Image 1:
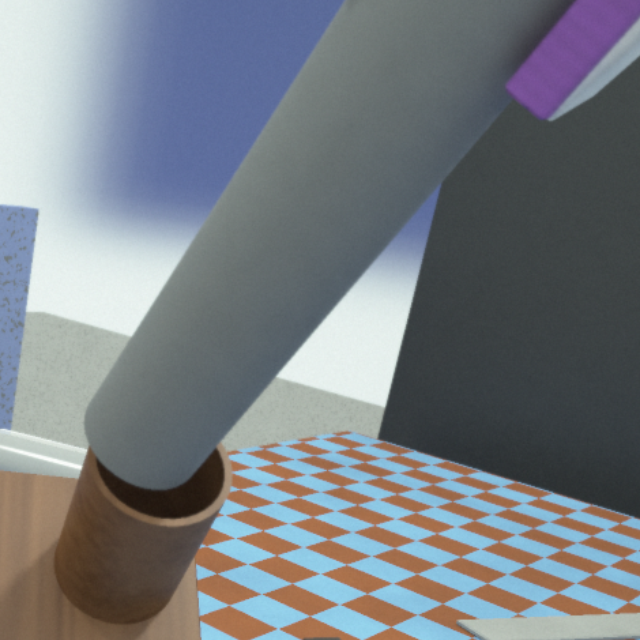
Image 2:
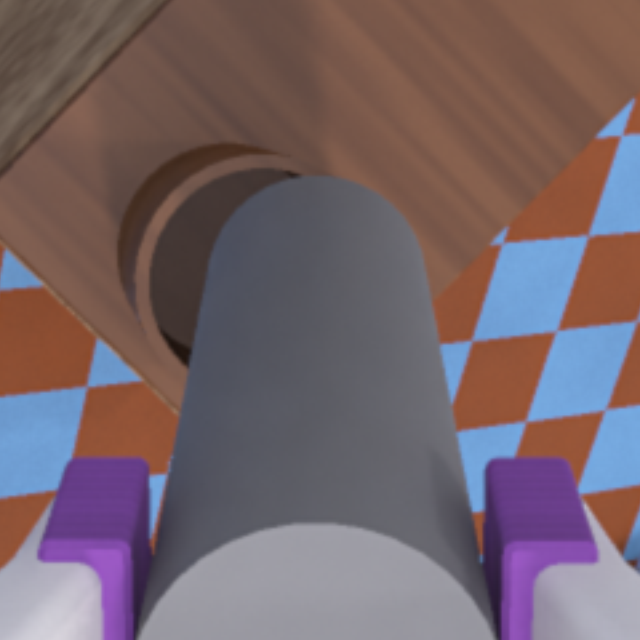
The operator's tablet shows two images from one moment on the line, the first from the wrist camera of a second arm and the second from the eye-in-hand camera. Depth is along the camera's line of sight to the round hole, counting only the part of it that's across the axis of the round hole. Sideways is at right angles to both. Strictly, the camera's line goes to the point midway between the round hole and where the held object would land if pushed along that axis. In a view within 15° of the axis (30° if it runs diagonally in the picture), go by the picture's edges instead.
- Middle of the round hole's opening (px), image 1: (160, 463)
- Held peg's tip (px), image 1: (142, 436)
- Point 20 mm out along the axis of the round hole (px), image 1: (187, 400)
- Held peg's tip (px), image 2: (316, 283)
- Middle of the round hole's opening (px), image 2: (262, 282)
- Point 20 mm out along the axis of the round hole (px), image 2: (283, 299)
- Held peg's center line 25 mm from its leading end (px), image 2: (316, 340)
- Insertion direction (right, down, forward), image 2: [-0.08, -0.16, 0.98]
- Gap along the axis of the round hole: 2.6 mm
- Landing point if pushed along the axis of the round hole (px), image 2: (313, 281)
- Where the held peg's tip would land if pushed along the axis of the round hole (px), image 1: (139, 444)
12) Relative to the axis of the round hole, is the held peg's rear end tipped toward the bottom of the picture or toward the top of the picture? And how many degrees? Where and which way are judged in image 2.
8.5° down
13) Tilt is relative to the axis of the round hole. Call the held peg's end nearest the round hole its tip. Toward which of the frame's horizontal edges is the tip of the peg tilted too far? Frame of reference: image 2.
Toward the top edge
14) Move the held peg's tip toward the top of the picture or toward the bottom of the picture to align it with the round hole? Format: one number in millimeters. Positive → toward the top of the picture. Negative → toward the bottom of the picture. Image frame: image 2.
-0.1
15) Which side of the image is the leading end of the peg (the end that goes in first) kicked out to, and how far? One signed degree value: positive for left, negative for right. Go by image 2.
-7.5°
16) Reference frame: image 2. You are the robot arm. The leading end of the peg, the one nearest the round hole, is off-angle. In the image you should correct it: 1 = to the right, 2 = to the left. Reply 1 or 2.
2
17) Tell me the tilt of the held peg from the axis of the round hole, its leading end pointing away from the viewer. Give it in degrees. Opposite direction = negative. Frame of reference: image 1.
-4.5
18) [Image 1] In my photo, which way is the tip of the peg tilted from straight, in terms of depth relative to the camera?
Toward the camera
